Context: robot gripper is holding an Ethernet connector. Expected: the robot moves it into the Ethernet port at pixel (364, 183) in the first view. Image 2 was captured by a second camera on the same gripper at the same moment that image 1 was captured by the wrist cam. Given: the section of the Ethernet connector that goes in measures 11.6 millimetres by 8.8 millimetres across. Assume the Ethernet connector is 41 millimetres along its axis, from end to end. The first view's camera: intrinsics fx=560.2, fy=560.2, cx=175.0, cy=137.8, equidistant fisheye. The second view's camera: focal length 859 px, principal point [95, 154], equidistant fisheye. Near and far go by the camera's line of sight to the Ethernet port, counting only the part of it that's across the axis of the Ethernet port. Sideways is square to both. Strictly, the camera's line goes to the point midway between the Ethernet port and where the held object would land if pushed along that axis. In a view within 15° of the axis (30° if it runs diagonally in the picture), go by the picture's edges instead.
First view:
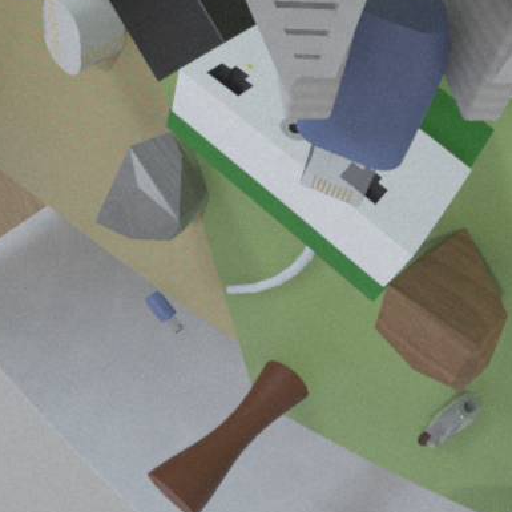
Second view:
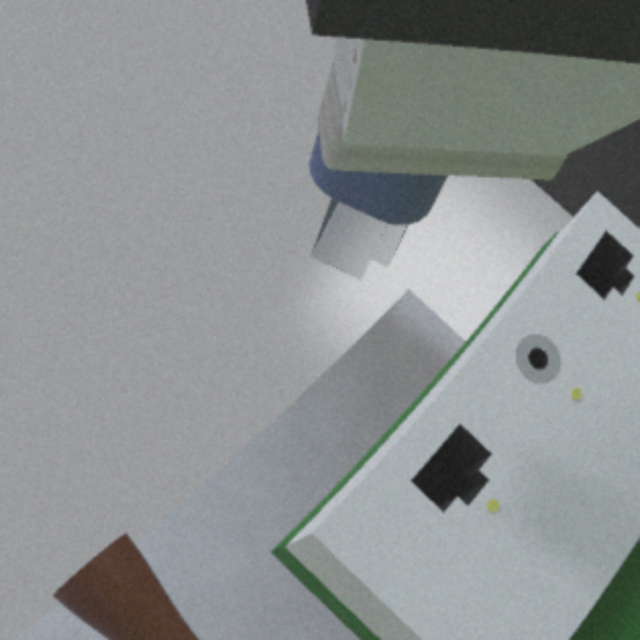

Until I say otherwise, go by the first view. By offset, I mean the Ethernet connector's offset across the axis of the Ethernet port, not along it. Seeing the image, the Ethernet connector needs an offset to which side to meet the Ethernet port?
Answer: The right
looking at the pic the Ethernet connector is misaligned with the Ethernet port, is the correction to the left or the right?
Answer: to the right
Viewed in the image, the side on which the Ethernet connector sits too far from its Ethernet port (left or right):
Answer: Left
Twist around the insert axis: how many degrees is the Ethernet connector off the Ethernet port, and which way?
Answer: 17°, counterclockwise
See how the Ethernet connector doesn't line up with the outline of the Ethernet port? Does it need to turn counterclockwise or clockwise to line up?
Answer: clockwise
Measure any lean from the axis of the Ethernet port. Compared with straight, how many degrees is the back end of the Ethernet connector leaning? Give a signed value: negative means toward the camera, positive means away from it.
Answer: -5°
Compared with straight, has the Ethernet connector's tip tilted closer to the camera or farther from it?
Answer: Farther from the camera.
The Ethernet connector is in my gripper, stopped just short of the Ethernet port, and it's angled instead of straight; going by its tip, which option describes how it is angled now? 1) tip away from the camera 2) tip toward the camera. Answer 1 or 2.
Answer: 1
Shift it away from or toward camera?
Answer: Away
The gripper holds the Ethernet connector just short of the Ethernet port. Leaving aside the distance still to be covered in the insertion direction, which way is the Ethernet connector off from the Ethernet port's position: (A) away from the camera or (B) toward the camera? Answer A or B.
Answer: B
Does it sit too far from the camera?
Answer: No.
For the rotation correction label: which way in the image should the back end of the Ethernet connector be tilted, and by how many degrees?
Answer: Right, 5°
